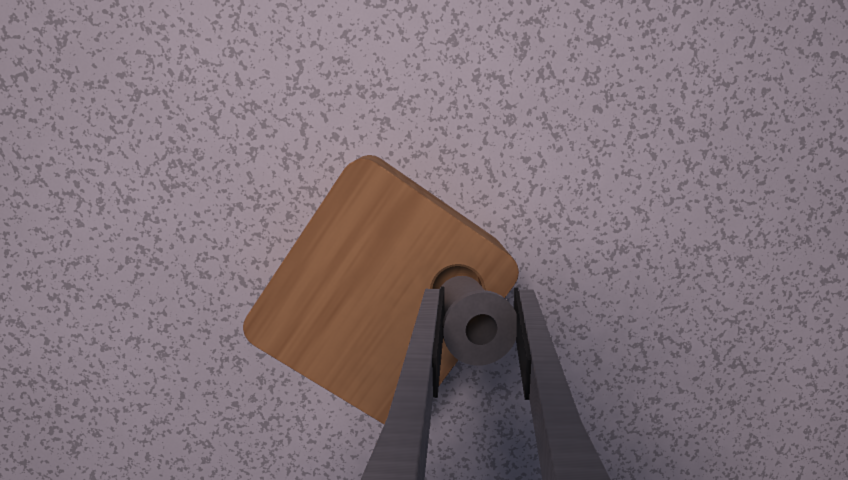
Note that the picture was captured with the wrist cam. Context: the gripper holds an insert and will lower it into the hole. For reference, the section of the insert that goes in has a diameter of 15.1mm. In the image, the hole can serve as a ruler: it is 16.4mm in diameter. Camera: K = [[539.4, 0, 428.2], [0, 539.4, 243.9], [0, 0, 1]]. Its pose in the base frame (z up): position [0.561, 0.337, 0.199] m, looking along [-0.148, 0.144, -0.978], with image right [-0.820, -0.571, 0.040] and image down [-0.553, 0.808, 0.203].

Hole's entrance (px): (457, 291)
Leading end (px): (460, 299)
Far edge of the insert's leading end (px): (467, 320)
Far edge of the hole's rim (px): (464, 313)
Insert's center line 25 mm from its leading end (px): (480, 328)
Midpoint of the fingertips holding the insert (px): (478, 304)
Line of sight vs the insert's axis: 22°
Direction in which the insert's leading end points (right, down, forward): [-0.16, -0.21, 0.96]
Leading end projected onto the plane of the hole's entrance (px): (457, 290)
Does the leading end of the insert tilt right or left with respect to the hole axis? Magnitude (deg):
Left, 6°
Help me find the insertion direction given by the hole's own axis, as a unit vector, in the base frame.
[0.00, 0.00, -1.00]
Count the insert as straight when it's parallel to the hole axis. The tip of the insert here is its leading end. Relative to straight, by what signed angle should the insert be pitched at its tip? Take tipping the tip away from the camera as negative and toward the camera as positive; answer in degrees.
-3°
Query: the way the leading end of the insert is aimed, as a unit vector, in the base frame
[0.11, 0.06, -0.99]
